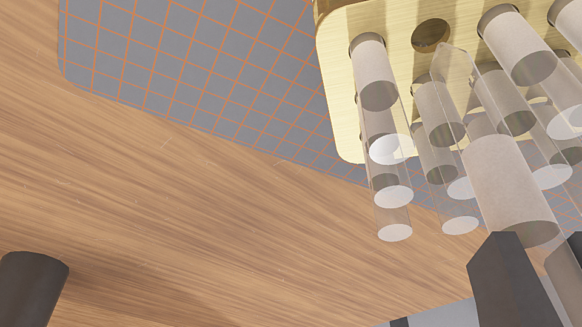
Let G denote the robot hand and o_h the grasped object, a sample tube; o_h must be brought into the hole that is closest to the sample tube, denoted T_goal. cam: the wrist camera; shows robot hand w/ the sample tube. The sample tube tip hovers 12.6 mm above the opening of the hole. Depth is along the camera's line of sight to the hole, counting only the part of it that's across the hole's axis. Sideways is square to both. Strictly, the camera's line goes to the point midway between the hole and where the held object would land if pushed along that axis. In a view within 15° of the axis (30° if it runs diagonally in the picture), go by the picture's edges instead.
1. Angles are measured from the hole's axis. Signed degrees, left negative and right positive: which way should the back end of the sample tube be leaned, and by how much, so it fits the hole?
+2°

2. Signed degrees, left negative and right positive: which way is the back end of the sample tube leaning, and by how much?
-2°

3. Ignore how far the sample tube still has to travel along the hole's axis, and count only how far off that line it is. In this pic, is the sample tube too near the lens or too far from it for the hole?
Too near

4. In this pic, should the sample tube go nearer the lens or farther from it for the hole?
Farther

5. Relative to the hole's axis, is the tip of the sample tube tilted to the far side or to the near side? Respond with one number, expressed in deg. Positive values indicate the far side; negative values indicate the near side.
-1

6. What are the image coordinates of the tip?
(441, 46)

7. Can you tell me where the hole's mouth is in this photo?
(430, 36)

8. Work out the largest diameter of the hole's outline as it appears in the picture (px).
43 px

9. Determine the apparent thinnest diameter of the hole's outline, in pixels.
31 px

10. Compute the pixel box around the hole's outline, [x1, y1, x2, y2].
[410, 18, 450, 53]

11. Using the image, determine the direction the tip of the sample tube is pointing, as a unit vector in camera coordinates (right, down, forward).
[0.02, -0.77, 0.64]

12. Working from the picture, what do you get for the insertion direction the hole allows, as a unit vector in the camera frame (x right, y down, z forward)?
[0.01, -0.75, 0.66]

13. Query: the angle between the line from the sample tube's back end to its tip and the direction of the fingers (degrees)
3°

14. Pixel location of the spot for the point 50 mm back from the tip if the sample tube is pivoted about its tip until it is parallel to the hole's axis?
(491, 143)

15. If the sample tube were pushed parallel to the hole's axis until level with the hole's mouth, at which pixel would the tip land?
(432, 28)

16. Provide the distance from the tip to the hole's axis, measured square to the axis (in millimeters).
3 mm
